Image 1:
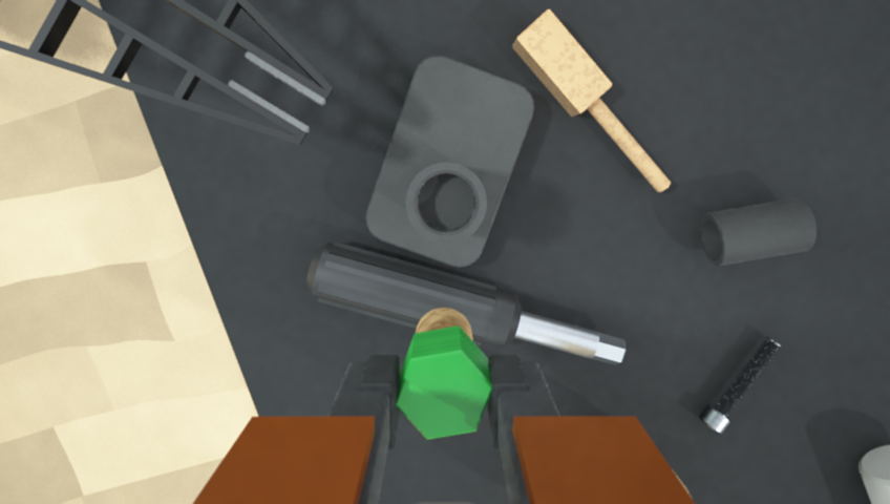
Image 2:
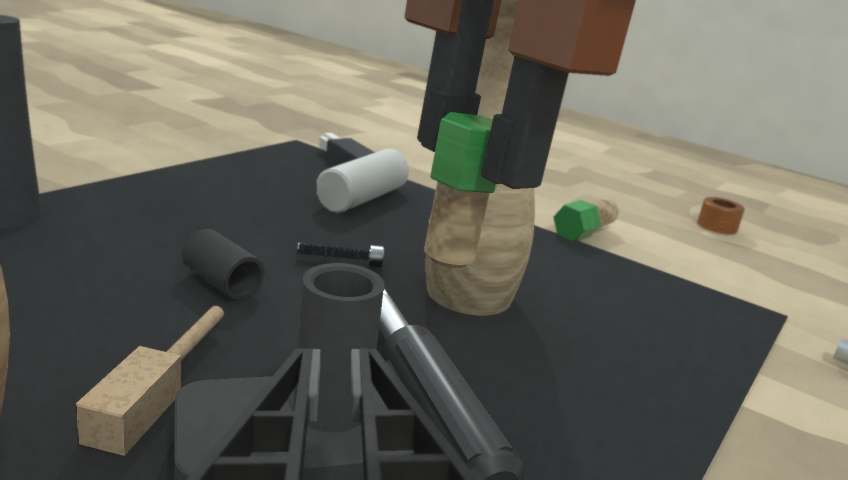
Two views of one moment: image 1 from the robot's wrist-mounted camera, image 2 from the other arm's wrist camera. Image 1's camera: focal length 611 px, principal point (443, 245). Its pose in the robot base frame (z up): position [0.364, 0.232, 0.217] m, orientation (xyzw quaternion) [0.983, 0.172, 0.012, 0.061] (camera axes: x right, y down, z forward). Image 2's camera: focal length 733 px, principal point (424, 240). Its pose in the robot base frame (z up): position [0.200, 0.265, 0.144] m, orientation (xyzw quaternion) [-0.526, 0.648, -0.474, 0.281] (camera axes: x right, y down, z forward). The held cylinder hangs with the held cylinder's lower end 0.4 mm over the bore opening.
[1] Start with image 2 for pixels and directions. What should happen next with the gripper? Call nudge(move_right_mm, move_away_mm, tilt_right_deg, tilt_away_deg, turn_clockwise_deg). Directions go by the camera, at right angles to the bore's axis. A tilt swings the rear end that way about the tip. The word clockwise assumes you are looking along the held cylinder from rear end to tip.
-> nudge(-27.7, -21.1, -2, -2, 0)
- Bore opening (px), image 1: (446, 203)
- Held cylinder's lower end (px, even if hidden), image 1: (443, 332)
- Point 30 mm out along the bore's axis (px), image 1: (447, 210)
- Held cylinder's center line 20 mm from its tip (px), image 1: (443, 359)
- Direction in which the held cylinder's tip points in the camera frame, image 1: [0.00, -0.18, 0.98]
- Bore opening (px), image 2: (343, 281)
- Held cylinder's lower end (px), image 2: (448, 259)
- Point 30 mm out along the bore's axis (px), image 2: (354, 173)
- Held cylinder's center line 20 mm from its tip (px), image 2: (461, 195)
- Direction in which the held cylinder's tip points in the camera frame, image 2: [-0.18, 0.92, 0.36]
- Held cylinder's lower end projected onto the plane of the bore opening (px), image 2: (448, 261)
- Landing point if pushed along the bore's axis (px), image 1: (443, 331)
